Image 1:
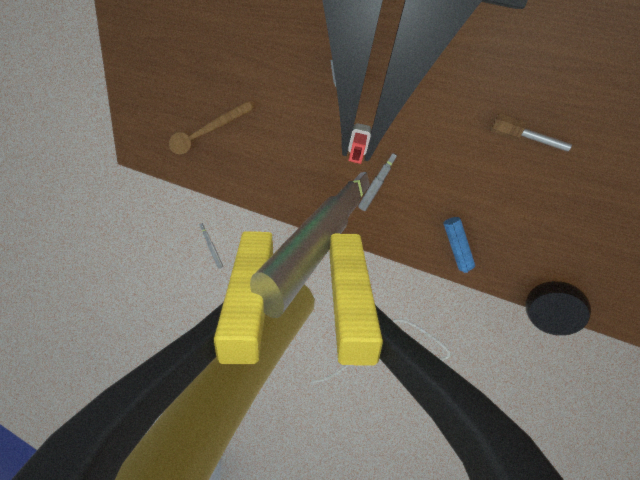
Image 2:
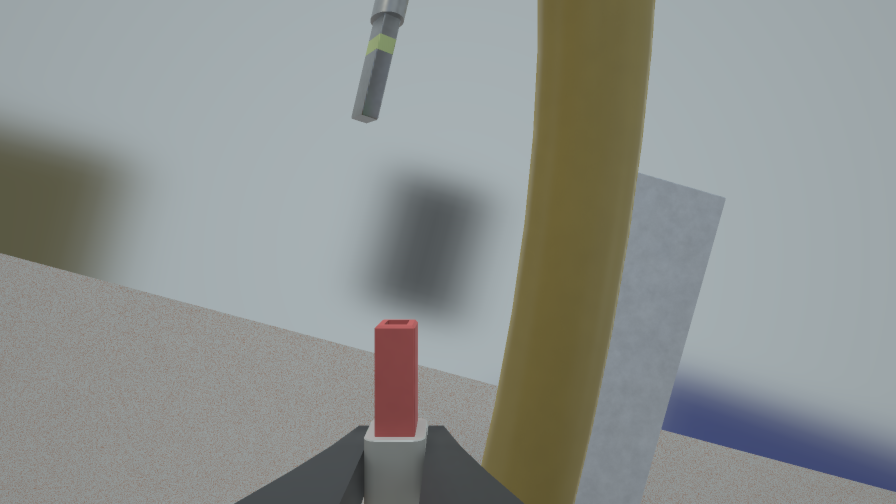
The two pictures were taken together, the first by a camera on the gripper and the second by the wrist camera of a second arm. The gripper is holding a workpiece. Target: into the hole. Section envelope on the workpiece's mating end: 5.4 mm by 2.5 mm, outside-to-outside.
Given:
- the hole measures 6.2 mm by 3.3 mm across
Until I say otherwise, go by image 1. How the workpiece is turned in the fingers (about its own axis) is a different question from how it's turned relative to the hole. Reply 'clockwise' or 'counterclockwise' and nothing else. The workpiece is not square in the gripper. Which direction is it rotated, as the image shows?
counterclockwise
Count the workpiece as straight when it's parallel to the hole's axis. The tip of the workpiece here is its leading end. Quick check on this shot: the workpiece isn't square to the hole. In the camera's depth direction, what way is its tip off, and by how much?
Away from the camera, 2°
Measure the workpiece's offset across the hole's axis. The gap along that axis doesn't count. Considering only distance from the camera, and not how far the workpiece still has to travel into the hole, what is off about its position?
It is too close to the camera
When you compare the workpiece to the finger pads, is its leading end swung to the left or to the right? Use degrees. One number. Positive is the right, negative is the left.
+23
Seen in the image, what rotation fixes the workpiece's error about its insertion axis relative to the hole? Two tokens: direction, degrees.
clockwise 27
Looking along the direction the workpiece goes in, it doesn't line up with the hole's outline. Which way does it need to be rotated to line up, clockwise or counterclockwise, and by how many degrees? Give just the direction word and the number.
clockwise 27
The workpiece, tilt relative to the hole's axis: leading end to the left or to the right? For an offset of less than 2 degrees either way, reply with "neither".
Right
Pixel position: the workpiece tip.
(365, 179)
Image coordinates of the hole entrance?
(356, 153)
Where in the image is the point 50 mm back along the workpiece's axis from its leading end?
(312, 241)
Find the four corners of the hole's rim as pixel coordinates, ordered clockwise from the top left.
(354, 145), (362, 147), (359, 161), (351, 159)
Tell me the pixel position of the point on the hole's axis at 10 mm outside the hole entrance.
(355, 161)
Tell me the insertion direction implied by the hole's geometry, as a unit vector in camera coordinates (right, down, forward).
[0.16, -0.51, 0.84]
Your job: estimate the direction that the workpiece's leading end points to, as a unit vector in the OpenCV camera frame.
[0.37, -0.44, 0.82]
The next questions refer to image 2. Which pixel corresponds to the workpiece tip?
(364, 119)
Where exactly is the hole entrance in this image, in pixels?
(397, 322)
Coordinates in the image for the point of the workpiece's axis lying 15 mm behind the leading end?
(387, 19)
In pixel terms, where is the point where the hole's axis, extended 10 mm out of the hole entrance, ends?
(397, 255)
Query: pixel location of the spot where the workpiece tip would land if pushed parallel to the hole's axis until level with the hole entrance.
(363, 323)
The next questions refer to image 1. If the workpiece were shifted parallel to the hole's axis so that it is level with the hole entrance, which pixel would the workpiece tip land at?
(368, 152)
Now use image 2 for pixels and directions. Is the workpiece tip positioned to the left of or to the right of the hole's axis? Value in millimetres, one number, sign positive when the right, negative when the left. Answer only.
-5
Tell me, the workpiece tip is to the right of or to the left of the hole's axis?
Left
